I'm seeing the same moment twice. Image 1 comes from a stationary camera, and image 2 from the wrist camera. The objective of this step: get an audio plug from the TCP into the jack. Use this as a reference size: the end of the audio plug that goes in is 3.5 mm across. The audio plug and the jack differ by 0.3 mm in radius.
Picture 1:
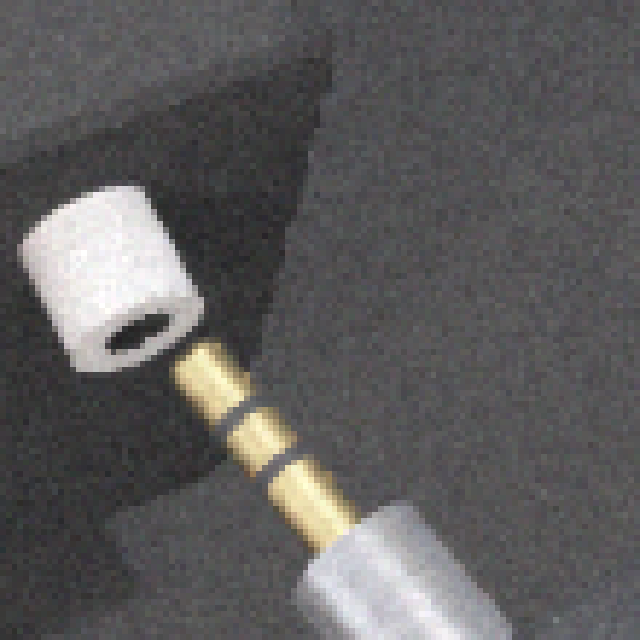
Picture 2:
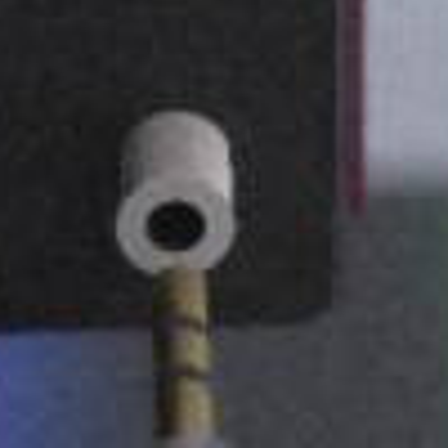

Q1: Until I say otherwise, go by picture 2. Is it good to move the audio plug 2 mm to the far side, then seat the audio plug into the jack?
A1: No. That move goes the wrong way. Swing the audio plug's back end 12° to the near side, pivoting on its tip. Move the audio plug 2 mm to the near side. Then push it straight in.
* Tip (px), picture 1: [190, 356]
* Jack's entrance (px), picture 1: [137, 332]
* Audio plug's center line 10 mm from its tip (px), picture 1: [305, 496]
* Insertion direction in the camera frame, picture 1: [-0.38, -0.76, 0.52]
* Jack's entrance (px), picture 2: [175, 226]
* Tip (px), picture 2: [177, 276]
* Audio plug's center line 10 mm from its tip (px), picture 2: [183, 417]
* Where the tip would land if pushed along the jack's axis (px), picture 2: [177, 251]
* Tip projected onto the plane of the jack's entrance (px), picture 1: [171, 319]
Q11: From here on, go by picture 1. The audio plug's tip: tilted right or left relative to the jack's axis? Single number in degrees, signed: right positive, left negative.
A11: -12
